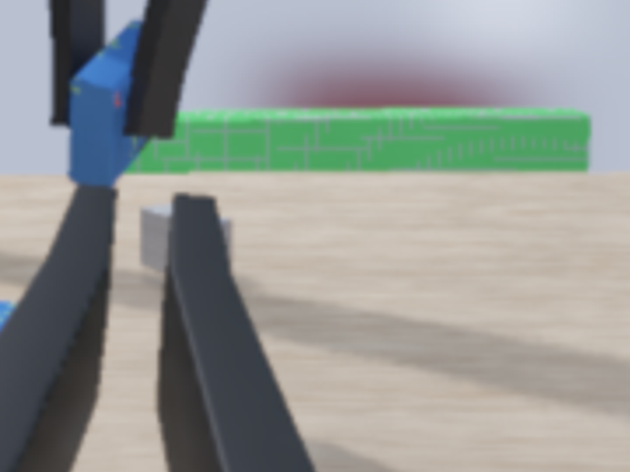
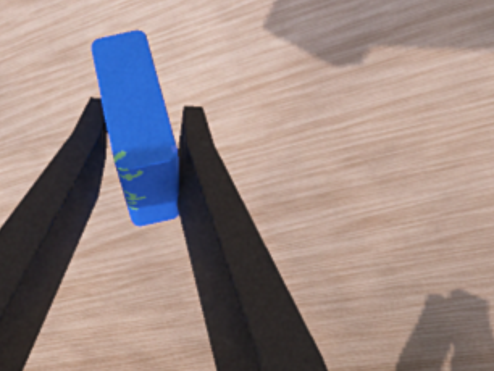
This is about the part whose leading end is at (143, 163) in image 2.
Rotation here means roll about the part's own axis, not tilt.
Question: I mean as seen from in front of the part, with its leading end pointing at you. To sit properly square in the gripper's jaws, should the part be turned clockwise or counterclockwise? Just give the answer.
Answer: Counterclockwise
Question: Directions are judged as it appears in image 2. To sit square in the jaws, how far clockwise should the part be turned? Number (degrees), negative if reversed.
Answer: 17
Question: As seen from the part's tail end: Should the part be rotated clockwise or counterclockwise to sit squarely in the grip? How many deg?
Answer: Clockwise, 17 degrees
